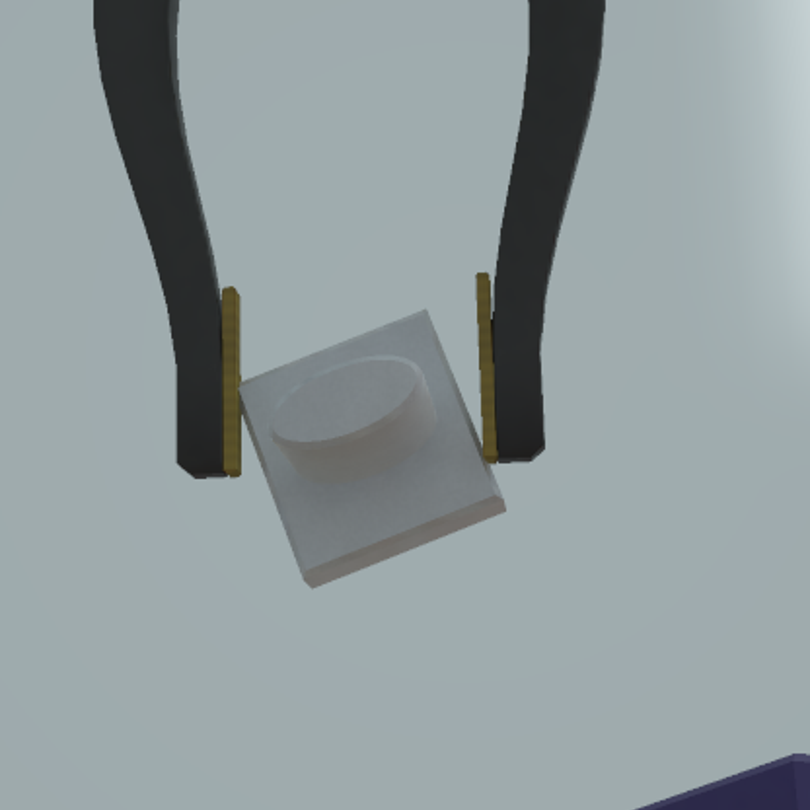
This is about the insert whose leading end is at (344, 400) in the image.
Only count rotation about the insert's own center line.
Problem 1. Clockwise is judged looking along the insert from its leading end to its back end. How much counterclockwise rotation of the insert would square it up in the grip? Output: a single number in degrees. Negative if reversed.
-19
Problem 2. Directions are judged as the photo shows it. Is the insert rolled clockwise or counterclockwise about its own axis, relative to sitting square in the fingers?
Counterclockwise
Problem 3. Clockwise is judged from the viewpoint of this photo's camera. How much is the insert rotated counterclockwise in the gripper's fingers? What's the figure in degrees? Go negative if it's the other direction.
19
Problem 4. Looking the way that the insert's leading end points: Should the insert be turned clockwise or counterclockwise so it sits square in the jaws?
Counterclockwise
